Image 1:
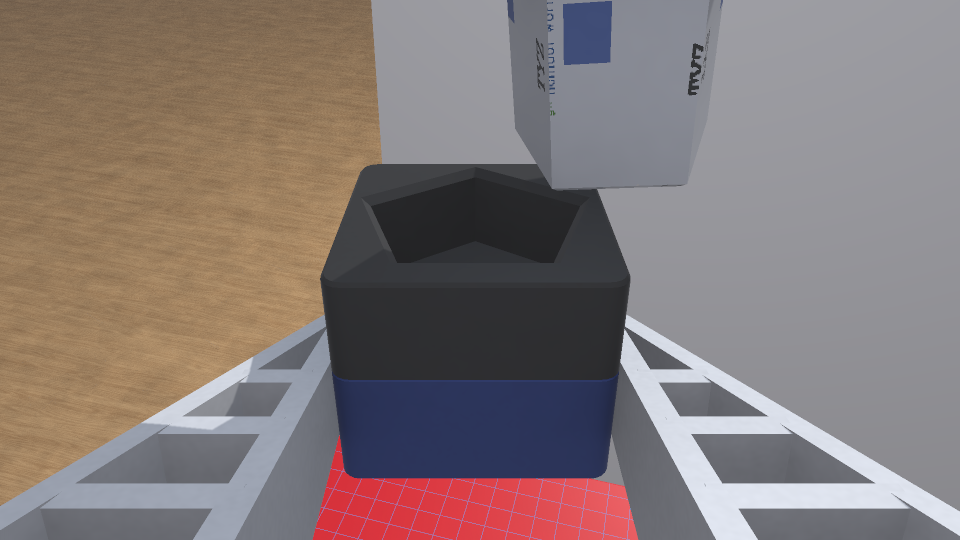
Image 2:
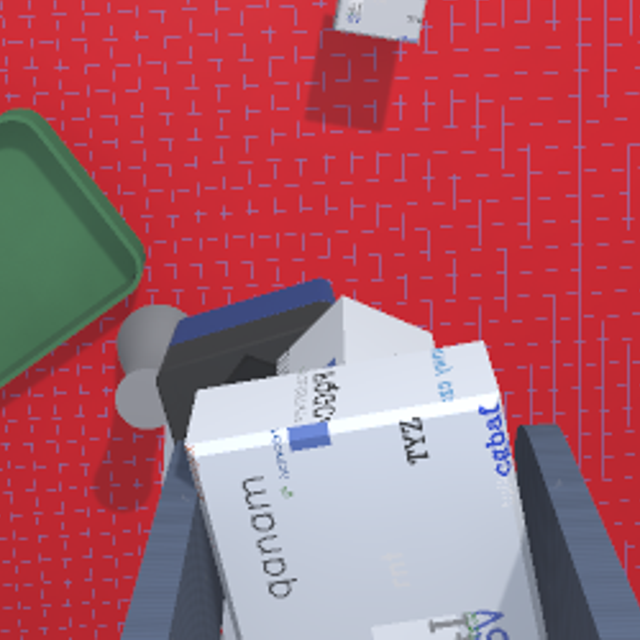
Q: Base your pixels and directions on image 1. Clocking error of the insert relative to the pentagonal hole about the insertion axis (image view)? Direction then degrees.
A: CW 5 deg

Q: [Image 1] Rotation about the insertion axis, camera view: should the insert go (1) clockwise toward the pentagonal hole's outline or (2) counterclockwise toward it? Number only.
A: 2

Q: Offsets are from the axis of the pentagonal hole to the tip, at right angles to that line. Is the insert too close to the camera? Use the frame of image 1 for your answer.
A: No.

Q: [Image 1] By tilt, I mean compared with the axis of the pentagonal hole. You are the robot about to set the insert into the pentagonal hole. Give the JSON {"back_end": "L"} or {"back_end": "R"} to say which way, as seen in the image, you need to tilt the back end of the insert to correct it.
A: {"back_end": "R"}

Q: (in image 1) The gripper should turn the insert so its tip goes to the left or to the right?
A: So the tip goes to the left.

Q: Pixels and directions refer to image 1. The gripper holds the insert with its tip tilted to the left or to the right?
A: The tip is tilted to the right.

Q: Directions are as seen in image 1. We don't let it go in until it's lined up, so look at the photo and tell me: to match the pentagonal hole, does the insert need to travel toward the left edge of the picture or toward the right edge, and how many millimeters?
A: Toward the left edge, 16 mm

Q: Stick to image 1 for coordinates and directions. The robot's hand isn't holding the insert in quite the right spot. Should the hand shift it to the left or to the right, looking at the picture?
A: It should shift it to the left.

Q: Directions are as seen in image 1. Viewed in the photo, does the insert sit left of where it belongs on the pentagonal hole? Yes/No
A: No

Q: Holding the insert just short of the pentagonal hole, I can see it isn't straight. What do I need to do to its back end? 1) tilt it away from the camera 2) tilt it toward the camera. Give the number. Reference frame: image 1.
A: 1
